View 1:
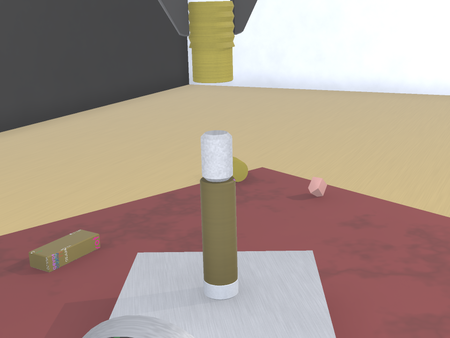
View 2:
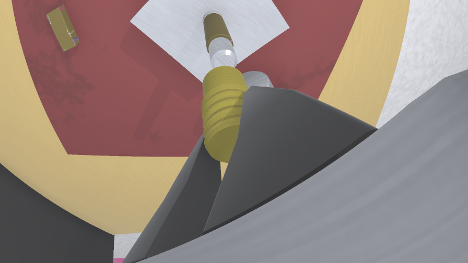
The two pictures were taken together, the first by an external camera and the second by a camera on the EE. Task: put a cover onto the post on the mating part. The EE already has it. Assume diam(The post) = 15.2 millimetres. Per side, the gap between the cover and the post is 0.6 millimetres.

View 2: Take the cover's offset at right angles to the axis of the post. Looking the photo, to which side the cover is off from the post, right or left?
Left
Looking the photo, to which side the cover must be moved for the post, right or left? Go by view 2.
Right
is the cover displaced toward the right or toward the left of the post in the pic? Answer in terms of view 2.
toward the left
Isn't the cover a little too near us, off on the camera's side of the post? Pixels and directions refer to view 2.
Yes
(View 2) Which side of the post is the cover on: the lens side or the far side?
the lens side
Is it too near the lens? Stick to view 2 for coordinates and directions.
Yes
